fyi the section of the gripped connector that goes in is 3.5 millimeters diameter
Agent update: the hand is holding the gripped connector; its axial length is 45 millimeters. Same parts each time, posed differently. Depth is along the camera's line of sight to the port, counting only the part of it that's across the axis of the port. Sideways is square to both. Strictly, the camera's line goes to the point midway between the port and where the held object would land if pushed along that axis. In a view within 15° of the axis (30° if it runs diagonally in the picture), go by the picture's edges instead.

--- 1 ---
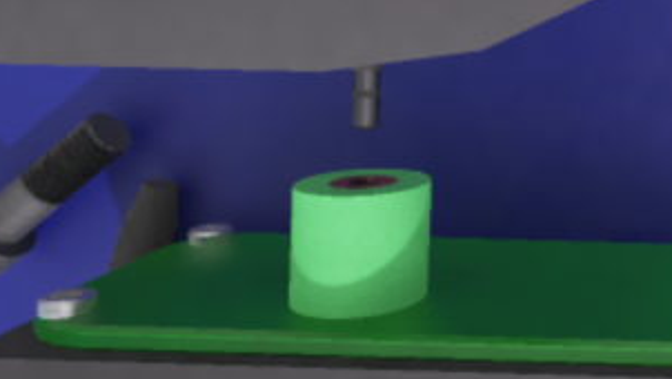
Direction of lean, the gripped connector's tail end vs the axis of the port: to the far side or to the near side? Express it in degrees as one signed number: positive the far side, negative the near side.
0.0
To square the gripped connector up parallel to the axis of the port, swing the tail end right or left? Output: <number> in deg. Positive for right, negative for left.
0.0
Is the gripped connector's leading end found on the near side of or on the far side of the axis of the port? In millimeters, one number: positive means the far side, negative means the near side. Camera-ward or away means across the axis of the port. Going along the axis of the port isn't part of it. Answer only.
0.0
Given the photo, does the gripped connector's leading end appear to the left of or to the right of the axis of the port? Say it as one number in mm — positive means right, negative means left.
0.0
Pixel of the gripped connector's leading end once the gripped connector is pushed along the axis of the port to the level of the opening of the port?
[363, 182]
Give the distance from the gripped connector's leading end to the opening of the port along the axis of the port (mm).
7.1

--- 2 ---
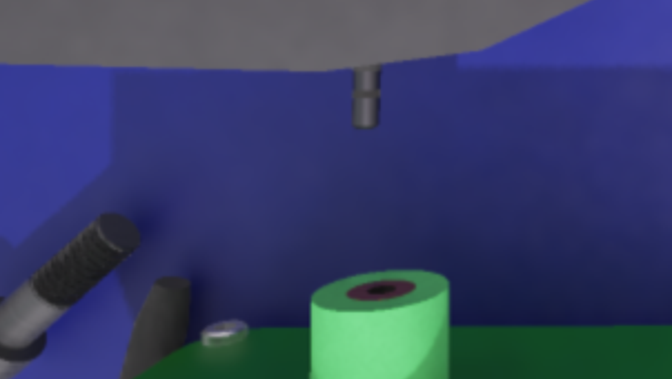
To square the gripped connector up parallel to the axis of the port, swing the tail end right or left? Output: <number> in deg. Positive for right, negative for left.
-1.5
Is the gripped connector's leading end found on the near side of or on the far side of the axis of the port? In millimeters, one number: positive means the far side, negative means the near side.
0.8
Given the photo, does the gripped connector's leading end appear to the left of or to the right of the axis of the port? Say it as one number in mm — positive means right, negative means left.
-2.1
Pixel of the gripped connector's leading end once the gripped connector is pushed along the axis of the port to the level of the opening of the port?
[364, 290]
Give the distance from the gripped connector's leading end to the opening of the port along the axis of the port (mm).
21.4

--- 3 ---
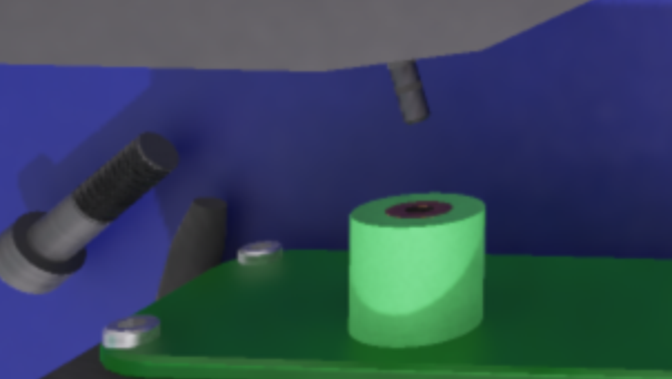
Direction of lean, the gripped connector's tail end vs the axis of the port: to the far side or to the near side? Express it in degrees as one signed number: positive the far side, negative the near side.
7.0
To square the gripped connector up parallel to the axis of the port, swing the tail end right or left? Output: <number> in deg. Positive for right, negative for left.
16.3
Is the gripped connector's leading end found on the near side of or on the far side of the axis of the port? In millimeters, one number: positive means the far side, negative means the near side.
-0.9
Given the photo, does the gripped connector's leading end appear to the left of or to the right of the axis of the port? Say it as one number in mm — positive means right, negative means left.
-0.3
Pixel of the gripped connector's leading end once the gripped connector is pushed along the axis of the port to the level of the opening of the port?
[416, 211]
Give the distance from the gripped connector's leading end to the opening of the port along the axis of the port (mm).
12.0
